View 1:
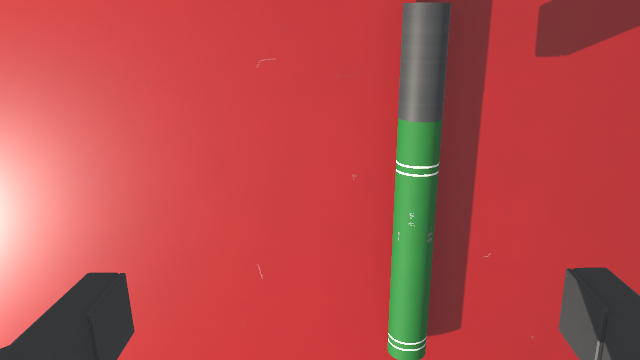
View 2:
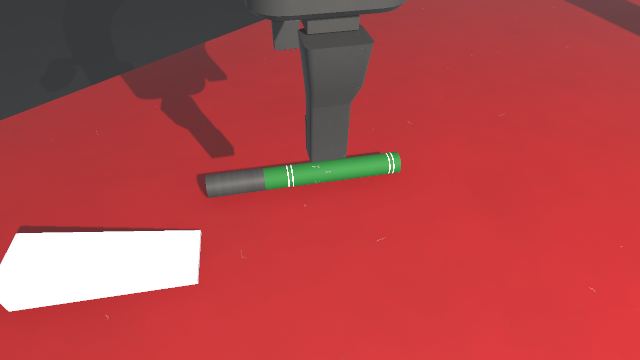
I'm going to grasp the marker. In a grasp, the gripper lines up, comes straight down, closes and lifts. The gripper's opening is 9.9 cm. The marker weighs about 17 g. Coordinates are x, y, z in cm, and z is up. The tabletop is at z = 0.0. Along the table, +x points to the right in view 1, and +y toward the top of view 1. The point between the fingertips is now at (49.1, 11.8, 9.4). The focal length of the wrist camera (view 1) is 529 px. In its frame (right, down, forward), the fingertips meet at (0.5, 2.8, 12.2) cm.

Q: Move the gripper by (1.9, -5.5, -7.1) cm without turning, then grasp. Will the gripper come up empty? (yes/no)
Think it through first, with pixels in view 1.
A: Open fingertips: (262, 331) and (518, 329)
Their height above the table: 2.3 cm
Way in: clear.
Between the pads: nothing. They close 0.6 cm short of it.
Answer: yes
